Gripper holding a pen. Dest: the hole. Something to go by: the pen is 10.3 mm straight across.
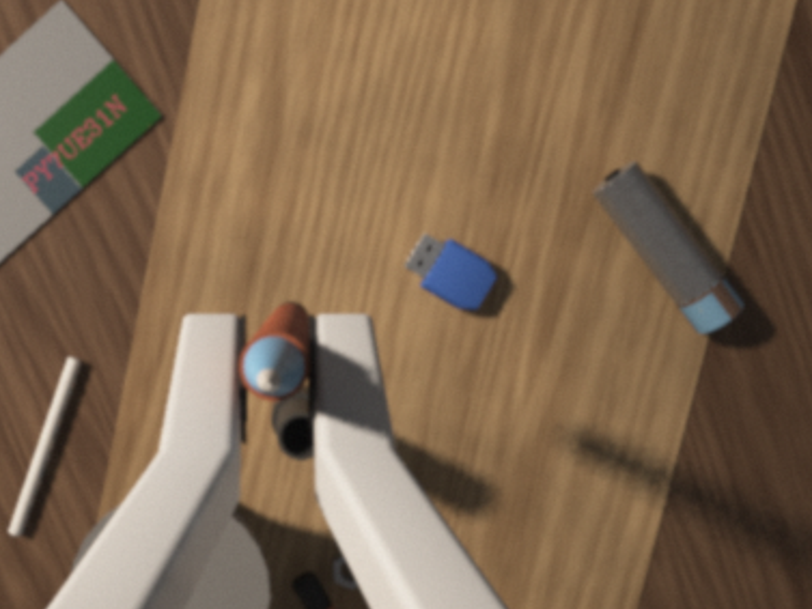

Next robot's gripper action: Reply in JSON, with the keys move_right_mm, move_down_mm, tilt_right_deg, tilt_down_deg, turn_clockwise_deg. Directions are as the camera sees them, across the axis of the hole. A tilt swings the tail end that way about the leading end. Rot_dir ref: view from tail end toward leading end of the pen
{"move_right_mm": 3.7, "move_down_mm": 38.1, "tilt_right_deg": 2, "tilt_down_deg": 0, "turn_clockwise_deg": 0}

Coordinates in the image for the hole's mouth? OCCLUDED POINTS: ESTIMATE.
(301, 436)

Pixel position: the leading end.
(291, 320)

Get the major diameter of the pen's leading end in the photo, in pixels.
30 px

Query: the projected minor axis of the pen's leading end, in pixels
30 px

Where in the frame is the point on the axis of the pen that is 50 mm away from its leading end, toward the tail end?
(286, 332)

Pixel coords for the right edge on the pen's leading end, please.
(306, 320)

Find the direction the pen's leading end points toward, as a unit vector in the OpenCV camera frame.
[0.03, -0.11, 0.99]

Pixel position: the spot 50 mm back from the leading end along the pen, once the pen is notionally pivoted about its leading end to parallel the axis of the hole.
(294, 331)

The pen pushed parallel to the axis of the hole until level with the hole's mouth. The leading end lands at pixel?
(289, 314)
